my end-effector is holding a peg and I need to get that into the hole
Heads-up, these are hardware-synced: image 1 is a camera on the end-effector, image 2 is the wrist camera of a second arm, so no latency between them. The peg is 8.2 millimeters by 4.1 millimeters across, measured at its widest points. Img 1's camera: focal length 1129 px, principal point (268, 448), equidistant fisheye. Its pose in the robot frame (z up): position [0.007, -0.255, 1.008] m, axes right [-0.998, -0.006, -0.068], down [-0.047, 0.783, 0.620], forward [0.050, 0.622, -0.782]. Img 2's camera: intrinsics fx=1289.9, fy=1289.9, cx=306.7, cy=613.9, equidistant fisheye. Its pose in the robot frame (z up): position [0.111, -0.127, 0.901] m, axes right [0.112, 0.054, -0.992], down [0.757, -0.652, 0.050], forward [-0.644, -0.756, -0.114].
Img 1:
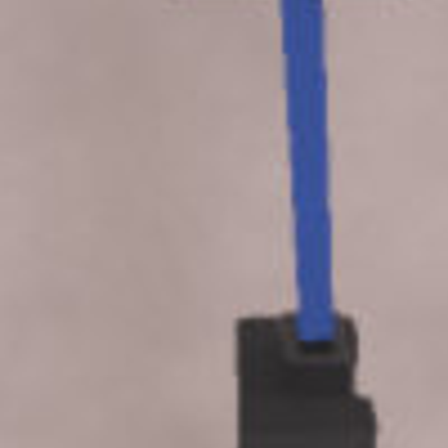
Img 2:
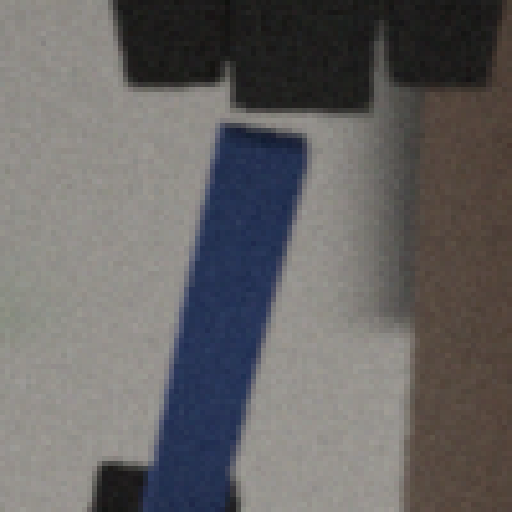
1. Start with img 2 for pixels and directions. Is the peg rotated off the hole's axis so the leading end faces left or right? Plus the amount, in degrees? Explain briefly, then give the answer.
Leading end at (265, 134)
30 mm back along its center line: (205, 399)
If it were straight, that would be at (258, 391)
The difference has a component of 52.0 px left
At about 9.77 px/mm, that's 52.0 / 9.77 = 5.3 mm
Its rear end leans asin(5.3 / 30) = 10° that way, so its leading end points right
=> Right, 10 degrees

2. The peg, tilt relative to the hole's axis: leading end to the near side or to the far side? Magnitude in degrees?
Far side, 4 degrees
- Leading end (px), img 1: (316, 319)
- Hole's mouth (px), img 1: (314, 334)
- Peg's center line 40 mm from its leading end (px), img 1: (303, 26)
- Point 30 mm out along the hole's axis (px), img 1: (322, 112)
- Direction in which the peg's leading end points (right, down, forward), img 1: [0.06, 0.66, 0.75]
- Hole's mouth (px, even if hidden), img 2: (300, 94)
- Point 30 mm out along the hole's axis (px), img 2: (288, 361)
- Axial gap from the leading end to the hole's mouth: 4.0 mm
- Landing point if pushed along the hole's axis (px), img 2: (266, 94)
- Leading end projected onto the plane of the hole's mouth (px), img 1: (315, 347)

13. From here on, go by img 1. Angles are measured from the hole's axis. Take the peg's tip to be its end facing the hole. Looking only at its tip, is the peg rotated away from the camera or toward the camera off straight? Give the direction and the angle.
Away from the camera, 11°

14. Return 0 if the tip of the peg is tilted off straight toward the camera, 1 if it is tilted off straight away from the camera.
1
